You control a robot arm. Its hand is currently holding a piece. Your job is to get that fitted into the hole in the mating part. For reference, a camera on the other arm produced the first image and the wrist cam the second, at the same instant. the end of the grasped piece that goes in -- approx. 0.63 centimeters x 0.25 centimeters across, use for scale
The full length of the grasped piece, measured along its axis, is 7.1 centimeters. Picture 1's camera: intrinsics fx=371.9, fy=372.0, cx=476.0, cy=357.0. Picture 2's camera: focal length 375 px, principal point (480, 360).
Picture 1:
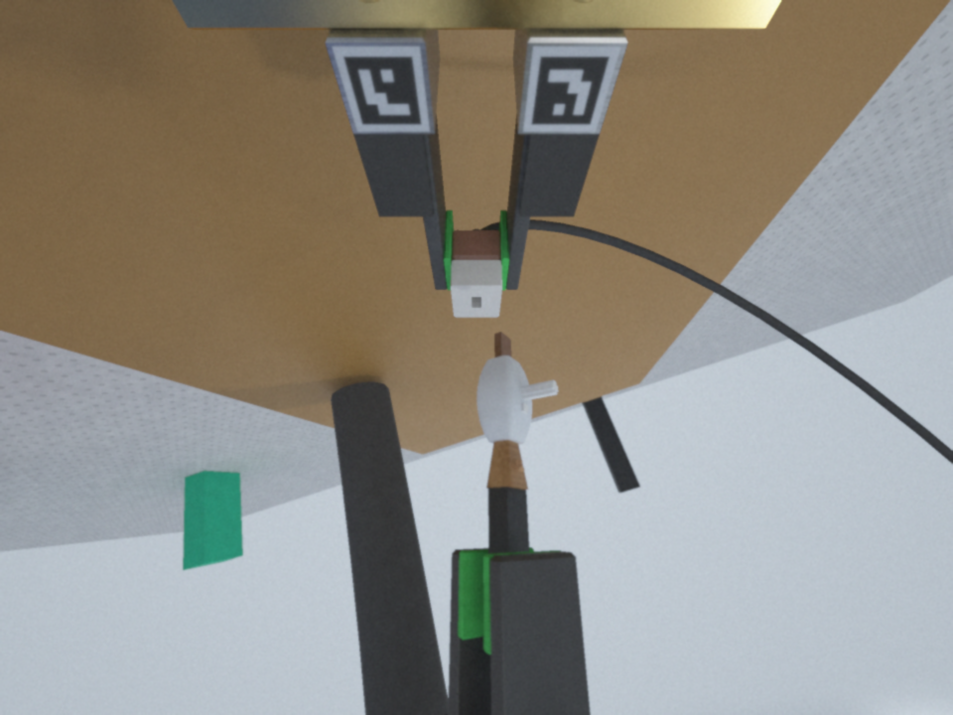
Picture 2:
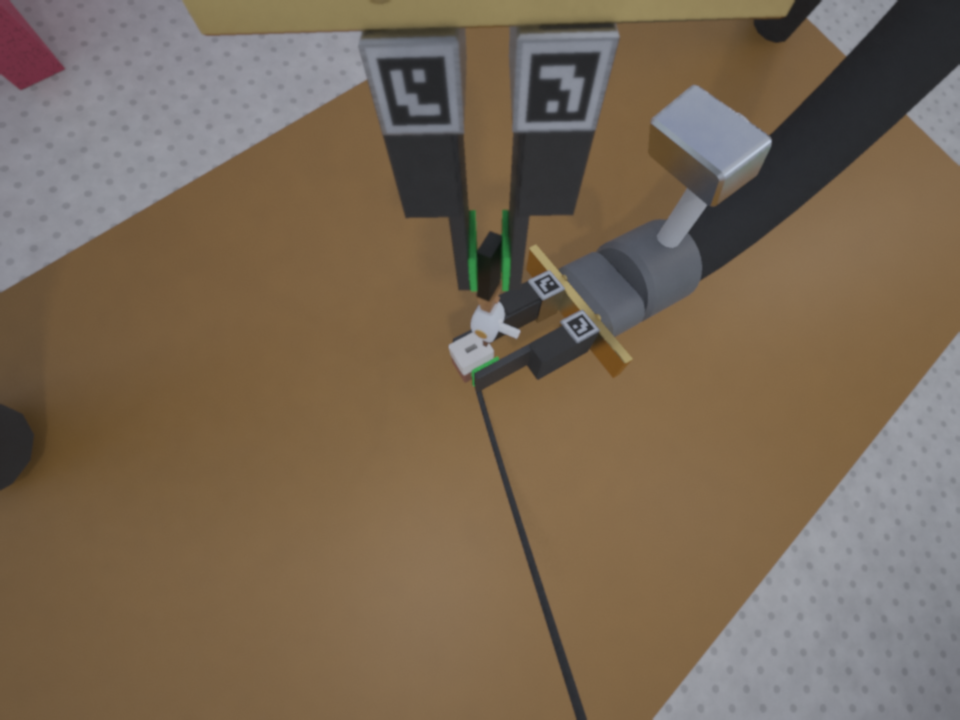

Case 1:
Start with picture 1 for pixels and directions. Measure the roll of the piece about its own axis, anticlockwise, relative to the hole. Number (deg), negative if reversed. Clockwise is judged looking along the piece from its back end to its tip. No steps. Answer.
34

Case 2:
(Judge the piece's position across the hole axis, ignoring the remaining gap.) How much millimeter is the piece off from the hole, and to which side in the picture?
8.3 mm to the right

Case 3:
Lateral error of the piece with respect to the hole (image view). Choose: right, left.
Right

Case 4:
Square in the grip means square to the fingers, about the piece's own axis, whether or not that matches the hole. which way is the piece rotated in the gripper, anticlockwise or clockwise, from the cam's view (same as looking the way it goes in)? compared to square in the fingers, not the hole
clockwise

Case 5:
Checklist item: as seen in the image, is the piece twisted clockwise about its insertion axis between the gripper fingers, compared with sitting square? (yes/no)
Yes

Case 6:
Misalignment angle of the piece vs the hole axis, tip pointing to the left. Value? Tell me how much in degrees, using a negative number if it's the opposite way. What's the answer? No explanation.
0

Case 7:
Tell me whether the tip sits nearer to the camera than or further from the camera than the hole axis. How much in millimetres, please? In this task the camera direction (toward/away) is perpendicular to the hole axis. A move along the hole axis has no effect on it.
nearer, 5.2 mm
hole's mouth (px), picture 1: (476, 302)
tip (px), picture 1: (502, 336)
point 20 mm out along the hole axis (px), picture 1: (476, 356)
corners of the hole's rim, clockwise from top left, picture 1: (471, 296), (481, 296), (481, 307), (471, 307)
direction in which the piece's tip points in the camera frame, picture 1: [0.00, -0.91, 0.42]
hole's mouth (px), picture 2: (471, 348)
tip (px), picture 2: (487, 341)
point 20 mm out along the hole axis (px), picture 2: (469, 330)
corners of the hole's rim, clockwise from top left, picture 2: (464, 349), (475, 343), (478, 347), (467, 353)
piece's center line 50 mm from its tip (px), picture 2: (489, 281)
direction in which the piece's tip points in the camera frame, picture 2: [0.00, 0.43, 0.90]
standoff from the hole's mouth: 15.7 mm
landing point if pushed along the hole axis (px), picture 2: (487, 355)
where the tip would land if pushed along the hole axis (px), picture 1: (501, 293)

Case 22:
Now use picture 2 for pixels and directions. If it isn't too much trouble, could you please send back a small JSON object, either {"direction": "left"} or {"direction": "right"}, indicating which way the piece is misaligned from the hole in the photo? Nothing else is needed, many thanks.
{"direction": "right"}
